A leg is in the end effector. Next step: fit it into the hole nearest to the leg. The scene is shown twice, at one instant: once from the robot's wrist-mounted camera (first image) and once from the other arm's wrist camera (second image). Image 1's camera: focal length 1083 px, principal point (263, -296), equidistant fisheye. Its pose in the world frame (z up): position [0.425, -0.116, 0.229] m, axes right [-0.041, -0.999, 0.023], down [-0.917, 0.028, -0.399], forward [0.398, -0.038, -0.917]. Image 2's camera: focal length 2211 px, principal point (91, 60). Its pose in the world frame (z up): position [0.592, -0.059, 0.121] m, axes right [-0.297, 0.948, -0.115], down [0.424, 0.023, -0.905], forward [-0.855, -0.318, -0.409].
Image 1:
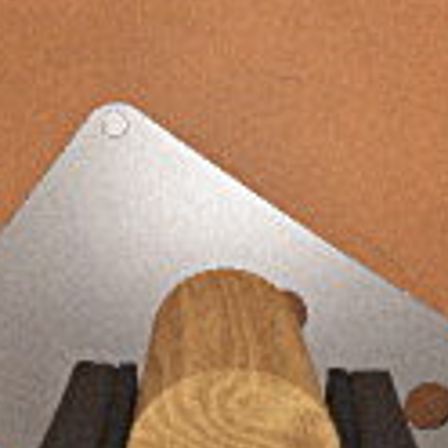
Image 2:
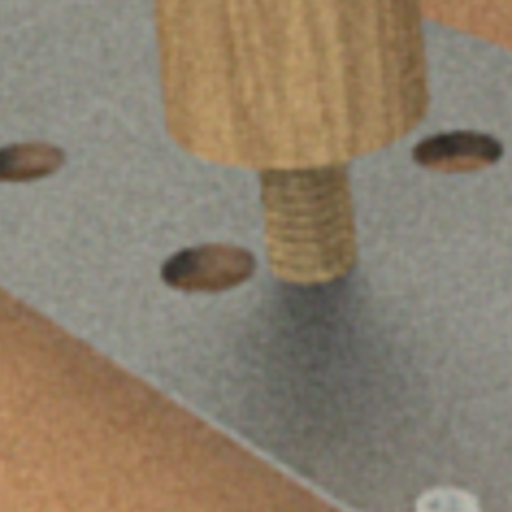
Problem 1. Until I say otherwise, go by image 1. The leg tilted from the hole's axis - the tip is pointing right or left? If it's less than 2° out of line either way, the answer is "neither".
neither
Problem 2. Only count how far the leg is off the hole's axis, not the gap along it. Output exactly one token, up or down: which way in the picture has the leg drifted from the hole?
down
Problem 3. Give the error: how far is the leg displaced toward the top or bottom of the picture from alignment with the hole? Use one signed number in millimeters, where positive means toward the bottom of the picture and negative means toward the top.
+2 mm
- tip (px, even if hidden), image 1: (225, 323)
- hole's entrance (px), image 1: (281, 314)
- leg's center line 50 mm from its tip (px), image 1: (228, 370)
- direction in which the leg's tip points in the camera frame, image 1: [-0.04, 0.40, 0.92]
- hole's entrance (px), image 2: (208, 267)
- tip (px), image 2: (313, 262)
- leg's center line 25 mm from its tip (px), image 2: (291, 52)
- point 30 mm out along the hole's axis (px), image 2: (181, 16)
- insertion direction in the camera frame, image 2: [0.11, 0.91, 0.41]
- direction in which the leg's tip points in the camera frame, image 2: [0.13, 0.91, 0.40]
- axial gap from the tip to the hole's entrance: 1 mm
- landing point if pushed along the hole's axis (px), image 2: (314, 266)
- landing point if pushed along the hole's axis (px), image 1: (225, 323)
